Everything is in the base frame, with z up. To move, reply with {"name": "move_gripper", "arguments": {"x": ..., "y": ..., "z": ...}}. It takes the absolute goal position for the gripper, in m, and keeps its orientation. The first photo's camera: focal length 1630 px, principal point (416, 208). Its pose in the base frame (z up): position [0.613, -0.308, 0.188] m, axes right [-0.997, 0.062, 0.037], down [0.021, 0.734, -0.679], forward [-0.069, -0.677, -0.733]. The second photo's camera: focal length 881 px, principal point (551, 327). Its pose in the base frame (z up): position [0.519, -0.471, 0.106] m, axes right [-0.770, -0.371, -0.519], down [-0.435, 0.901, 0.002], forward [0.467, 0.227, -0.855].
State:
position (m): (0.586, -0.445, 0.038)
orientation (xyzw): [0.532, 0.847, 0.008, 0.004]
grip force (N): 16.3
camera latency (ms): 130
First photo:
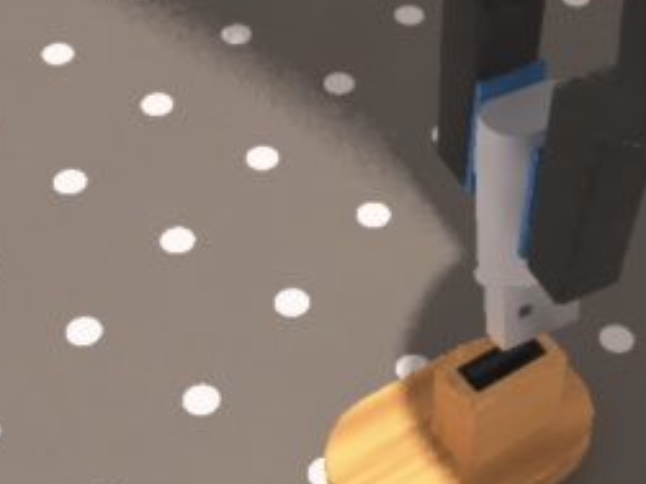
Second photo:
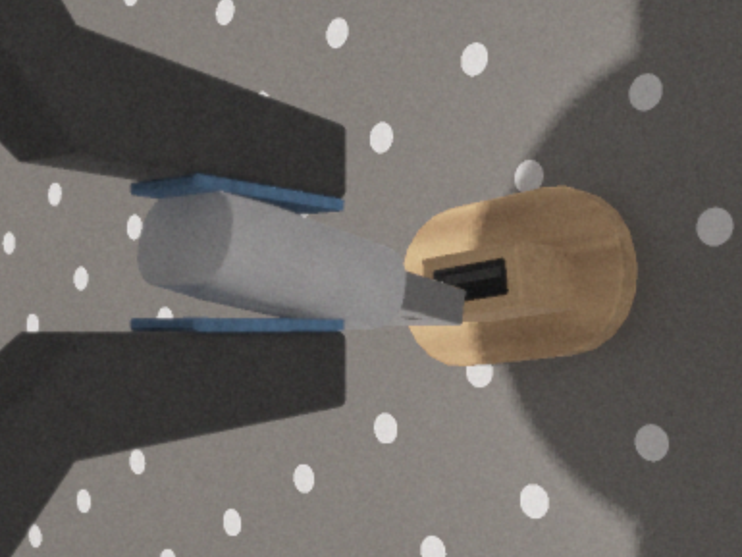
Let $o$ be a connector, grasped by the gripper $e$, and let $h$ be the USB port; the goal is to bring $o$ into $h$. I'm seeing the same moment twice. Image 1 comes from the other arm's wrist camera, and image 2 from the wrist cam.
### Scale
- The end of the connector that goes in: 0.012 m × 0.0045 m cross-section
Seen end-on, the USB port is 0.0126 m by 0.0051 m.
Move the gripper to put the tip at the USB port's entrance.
{"name": "move_gripper", "arguments": {"x": 0.589, "y": -0.448, "z": 0.027}}
